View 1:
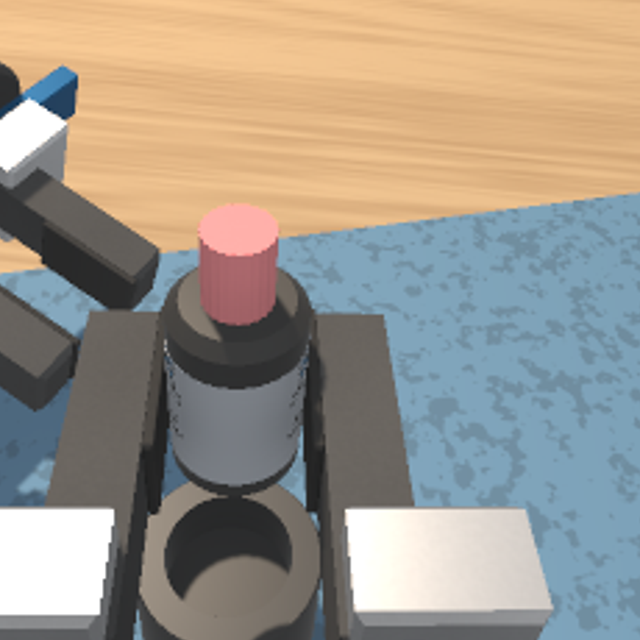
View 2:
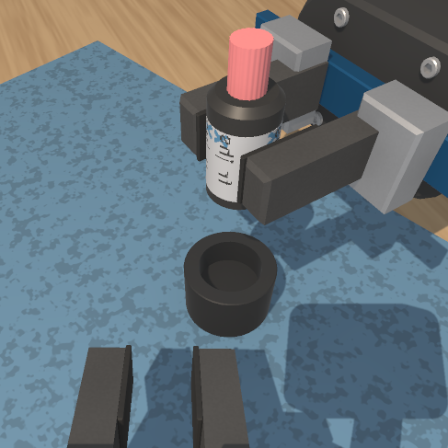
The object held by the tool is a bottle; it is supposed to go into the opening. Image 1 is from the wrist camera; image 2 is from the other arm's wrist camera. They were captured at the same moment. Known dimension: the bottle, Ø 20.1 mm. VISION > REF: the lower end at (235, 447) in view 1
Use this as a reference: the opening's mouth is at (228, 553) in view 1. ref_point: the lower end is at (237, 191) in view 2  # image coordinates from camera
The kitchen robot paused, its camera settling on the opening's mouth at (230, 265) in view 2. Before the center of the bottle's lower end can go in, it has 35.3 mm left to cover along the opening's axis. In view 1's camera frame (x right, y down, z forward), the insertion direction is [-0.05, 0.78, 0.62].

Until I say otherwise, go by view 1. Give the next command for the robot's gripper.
Shift the bottle 1.5 mm farther from the camera. Then push it straight in.
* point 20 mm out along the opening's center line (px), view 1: (228, 493)
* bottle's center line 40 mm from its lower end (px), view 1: (238, 262)
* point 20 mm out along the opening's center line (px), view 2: (233, 229)
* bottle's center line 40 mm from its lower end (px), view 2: (249, 63)
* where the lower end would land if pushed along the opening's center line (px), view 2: (231, 261)
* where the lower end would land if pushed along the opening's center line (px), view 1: (234, 560)
